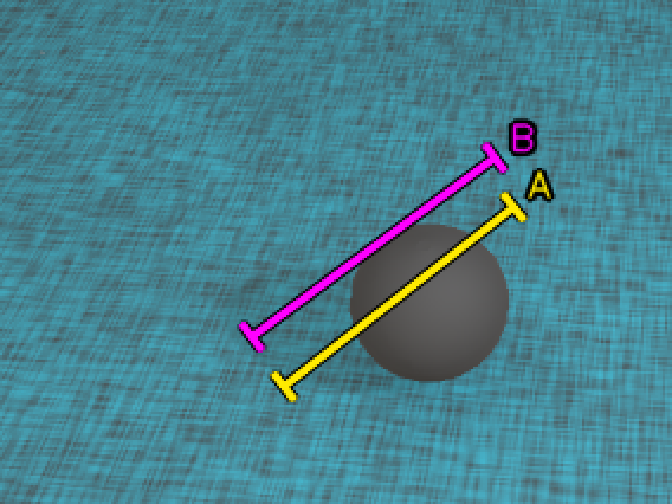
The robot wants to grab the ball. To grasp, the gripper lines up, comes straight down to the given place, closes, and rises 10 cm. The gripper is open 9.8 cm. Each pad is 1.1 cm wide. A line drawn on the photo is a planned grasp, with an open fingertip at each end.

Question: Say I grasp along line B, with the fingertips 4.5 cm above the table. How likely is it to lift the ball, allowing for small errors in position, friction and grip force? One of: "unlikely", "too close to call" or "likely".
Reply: unlikely
